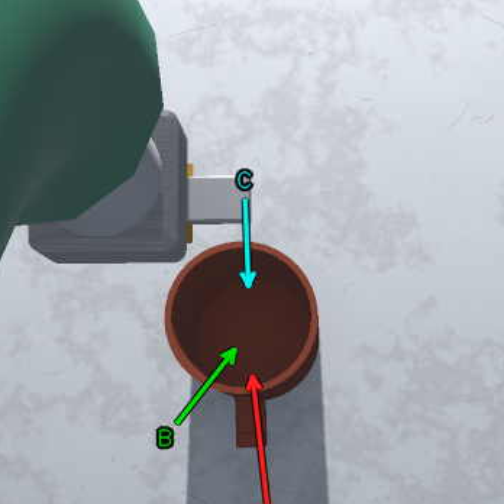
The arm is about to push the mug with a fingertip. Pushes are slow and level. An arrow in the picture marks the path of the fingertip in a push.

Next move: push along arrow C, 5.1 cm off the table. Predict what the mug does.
It slides along with almost no turn.
